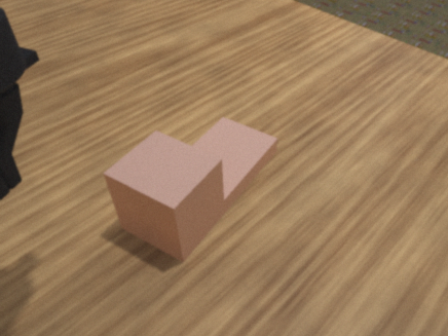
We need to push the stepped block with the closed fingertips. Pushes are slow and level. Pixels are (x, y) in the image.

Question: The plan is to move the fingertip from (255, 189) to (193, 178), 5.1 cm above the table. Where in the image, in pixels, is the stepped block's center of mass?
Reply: (188, 183)

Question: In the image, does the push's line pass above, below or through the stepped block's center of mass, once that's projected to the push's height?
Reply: Below it

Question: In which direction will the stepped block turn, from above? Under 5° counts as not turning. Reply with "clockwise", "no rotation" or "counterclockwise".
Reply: clockwise
